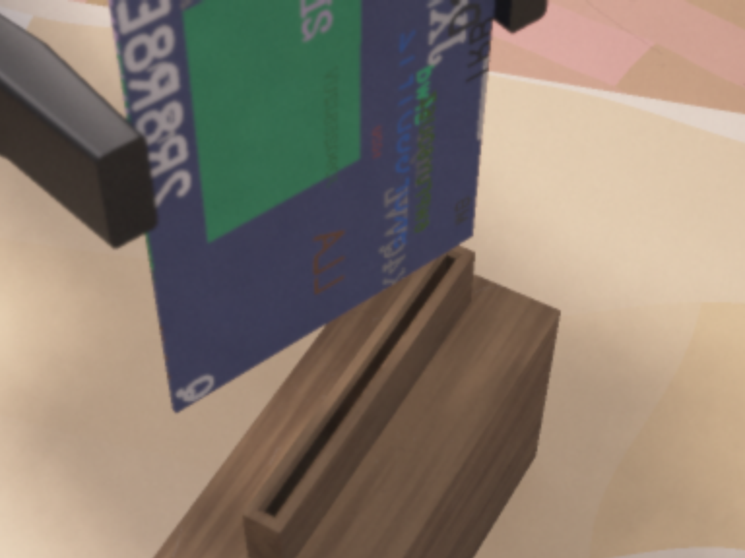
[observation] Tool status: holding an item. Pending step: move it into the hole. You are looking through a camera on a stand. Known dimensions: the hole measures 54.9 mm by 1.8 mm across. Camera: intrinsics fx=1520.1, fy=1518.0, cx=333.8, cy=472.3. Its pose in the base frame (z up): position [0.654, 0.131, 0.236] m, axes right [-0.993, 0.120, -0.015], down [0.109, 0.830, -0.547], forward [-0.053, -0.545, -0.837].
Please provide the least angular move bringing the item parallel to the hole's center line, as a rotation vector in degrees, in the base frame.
[-2, 1, 0]
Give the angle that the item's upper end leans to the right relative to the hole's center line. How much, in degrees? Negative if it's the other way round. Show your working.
Leading end at [329, 320]
50 mm back along its center line: [324, 39]
If it were straight, that would be at [321, 49]
The difference has a component of 2.8 px to the right
At about 8.57 px/mm, that's 2.8 / 8.57 = 0.3 mm
Its upper end leans asin(0.3 / 50) = 0° that way
Answer: 0
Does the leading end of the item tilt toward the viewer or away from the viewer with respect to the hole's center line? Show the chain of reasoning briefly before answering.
If it were straight, the item would be seen about 39° from end-on
It's seen about 41° from end-on
Its upper end leans 41 - 39 = 2° away from the viewer, so its leading end points toward the viewer
Answer: toward
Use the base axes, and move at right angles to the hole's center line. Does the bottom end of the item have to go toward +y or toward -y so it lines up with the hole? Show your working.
Move to the right ≈ 5.2 mm, along [-0.99, 0.11, 0.00]
Move away from the viewer ≈ -2.2 mm, along [-0.11, -0.99, 0.00]
y: 5.2 × 0.11 + -2.2 × -0.99 = 2.8 mm
Answer: +y
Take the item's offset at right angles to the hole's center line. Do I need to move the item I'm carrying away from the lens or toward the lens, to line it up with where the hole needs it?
I need to move it toward the lens.
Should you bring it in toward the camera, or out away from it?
In toward the camera
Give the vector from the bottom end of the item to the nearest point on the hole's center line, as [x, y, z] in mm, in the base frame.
[-5.0, 2.8, 0.0]
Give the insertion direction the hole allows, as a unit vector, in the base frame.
[0.00, 0.00, -1.00]
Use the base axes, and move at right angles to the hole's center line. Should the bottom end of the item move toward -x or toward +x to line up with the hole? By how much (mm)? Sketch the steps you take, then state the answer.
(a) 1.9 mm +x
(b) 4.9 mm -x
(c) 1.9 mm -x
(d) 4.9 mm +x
Move to the right ≈ 5.2 mm, along [-0.99, 0.11, 0.00]
Move away from the viewer ≈ -2.2 mm, along [-0.11, -0.99, 0.00]
x: 5.2 × -0.99 + -2.2 × -0.11 = -4.9 mm
Answer: b
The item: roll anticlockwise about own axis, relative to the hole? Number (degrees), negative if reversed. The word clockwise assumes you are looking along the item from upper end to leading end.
-22
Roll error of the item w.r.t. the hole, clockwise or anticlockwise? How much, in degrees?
22° clockwise
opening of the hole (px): [365, 375]
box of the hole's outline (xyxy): [265, 254, 455, 511]
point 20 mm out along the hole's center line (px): [365, 288]
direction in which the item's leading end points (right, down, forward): [0.01, 0.58, 0.82]
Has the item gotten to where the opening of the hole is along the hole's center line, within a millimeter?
no
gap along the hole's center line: 10.4 mm
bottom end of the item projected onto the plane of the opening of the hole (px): [330, 364]
